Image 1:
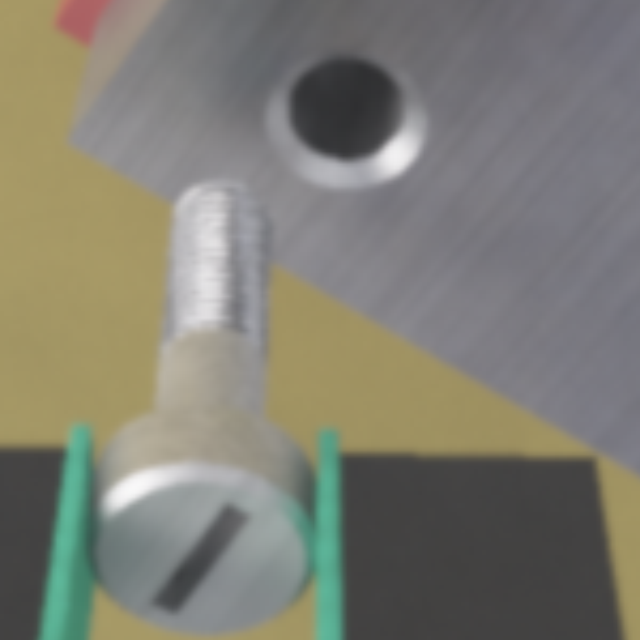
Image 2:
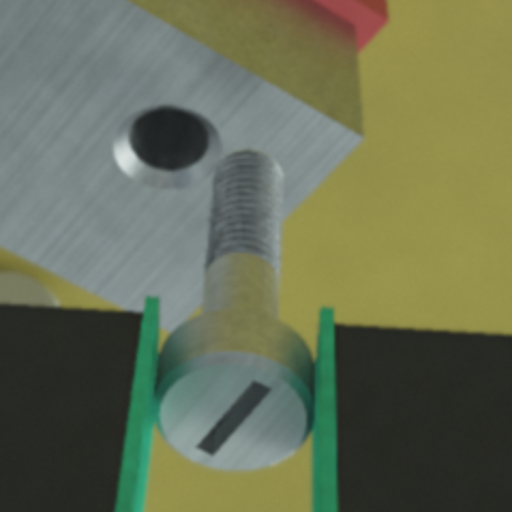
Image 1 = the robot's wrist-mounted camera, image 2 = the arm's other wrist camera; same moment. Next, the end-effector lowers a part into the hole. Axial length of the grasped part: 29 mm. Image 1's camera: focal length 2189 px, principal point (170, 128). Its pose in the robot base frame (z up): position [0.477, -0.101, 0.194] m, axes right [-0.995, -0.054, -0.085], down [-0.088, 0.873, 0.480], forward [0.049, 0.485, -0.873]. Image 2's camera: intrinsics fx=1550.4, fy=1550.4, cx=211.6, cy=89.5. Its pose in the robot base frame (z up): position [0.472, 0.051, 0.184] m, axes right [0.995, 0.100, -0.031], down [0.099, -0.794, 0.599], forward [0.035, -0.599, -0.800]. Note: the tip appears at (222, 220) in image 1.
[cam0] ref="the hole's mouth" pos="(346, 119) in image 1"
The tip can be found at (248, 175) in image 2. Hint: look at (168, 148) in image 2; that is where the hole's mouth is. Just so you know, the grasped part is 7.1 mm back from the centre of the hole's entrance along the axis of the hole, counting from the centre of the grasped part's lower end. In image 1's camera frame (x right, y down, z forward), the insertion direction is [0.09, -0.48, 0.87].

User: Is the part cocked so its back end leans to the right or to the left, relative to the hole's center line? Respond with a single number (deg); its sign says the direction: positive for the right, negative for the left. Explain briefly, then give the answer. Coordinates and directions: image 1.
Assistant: Tip at (222, 220)
20 mm back along its center line: (208, 441)
If it were straight, that would be at (197, 420)
The difference has a component of 12.2 px to the right
At about 19.29 px/mm, that's 12.2 / 19.29 = 0.6 mm
Its back end leans asin(0.6 / 20) = 2° that way, so its tip points to the left
Answer: +2
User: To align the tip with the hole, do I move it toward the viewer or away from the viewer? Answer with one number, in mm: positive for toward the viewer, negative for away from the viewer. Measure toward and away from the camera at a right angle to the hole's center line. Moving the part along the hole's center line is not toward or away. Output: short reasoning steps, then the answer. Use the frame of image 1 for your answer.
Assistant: Image 1: tip at (222, 220), hole at (346, 119)
Image 2: tip at (248, 175), hole at (168, 148)
Let g be the gap along the axis, d the offset away from image 1's camera, and s the offset to the right in image 1
s ≈ -7.0 mm
In image 1 it looks 6.2 mm out along the axis: 0.48 g + 0.88 d + 0.05 s = 6.2
In image 2 it looks 1.8 mm out along the axis: 0.63 g - 0.78 d - 0.01 s = 1.8
Solving: g = 7.1 mm, d = 3.5 mm
Answer: +3.5
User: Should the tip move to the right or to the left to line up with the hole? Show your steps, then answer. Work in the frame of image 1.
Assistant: Tip at (222, 220), hole at (346, 119)
Gap along the axis ≈ 7.1 mm
Pushed straight in, it lands at (229, 161)
Its miss has a component of 112.6 px to the left
Scale that way ≈ 16.15 px/mm
Offset = 112.6 / 16.15 = 7.0 mm
Answer: Right
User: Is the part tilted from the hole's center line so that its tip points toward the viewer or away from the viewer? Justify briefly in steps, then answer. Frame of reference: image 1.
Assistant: Tip at (222, 220)
20 mm back along its center line: (208, 441)
If it were straight, that would be at (197, 420)
The difference has a component of 21.3 px away from the viewer
At about 15.59 px/mm, that's 21.3 / 15.59 = 1.4 mm
Its back end leans asin(1.4 / 20) = 4° that way, so its tip points toward the viewer
Answer: Toward
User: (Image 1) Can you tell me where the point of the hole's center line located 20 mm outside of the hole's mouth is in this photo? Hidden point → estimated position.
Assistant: (340, 297)
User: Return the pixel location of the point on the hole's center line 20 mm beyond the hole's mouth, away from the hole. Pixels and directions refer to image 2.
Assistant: (154, 306)
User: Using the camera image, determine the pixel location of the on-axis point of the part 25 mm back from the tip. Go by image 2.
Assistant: (235, 381)
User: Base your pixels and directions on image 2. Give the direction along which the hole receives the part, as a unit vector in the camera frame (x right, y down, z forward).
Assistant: [0.03, -0.60, 0.80]
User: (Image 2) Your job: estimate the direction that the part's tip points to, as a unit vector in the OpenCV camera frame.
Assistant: [0.06, -0.54, 0.84]
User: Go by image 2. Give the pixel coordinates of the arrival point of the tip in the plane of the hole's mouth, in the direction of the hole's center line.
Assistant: (249, 124)
